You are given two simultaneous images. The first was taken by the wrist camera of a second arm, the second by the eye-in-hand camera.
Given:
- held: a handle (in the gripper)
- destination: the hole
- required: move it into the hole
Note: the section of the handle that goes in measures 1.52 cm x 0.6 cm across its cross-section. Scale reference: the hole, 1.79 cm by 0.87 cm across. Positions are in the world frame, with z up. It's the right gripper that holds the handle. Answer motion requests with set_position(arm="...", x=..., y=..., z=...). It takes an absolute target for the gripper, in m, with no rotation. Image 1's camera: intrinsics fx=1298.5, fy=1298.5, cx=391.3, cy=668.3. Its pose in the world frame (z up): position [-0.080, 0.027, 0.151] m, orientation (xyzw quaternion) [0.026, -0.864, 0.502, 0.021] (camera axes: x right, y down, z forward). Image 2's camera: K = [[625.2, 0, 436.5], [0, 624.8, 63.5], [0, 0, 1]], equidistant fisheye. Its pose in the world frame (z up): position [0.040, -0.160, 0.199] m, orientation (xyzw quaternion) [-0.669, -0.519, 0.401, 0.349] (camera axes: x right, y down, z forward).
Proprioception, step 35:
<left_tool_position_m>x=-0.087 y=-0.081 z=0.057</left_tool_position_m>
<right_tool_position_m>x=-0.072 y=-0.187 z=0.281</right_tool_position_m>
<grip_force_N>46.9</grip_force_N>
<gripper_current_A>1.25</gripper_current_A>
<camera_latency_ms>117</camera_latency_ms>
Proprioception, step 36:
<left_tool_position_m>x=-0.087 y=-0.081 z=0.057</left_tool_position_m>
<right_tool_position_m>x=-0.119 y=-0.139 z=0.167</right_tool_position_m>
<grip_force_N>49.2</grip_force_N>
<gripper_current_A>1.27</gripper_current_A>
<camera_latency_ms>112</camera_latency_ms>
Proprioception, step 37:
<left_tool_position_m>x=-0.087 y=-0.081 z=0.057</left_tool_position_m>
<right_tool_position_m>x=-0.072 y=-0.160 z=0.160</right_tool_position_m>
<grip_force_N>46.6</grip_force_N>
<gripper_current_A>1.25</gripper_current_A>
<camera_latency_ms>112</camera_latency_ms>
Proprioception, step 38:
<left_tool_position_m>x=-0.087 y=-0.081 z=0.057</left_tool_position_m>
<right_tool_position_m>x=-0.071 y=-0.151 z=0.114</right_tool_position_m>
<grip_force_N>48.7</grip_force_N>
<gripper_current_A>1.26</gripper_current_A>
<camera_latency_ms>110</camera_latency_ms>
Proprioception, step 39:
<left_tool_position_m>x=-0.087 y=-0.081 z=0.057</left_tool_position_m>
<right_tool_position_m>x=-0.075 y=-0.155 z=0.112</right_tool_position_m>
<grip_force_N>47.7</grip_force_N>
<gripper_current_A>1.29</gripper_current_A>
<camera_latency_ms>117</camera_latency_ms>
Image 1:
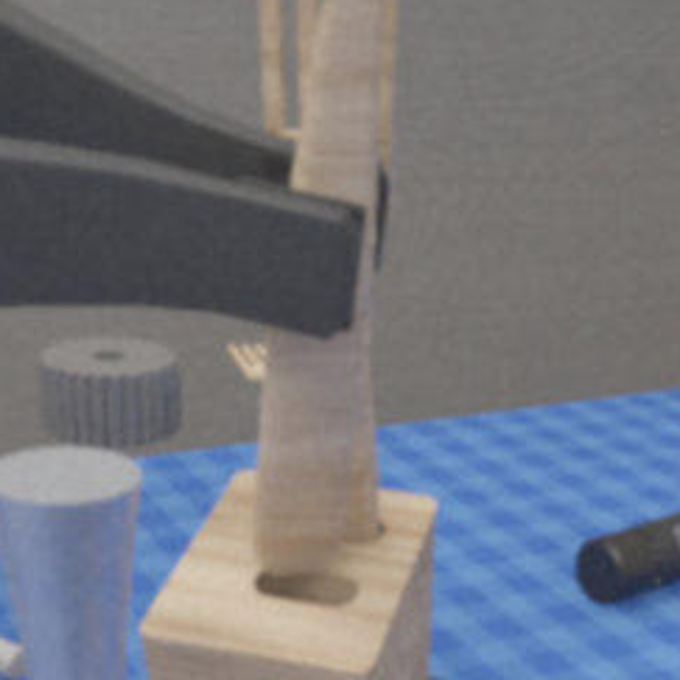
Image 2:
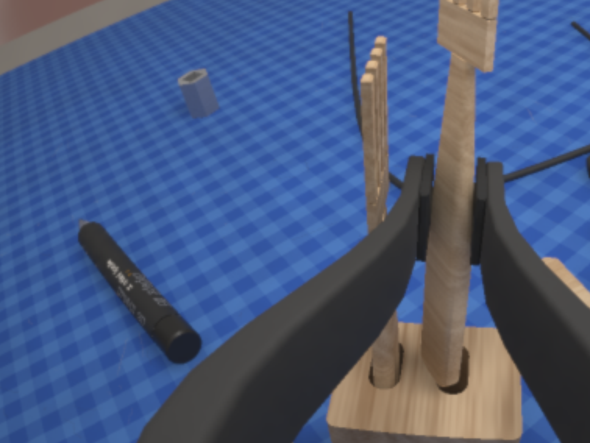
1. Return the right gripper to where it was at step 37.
set_position(arm="right", x=-0.072, y=-0.160, z=0.160)
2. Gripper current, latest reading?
1.29 A
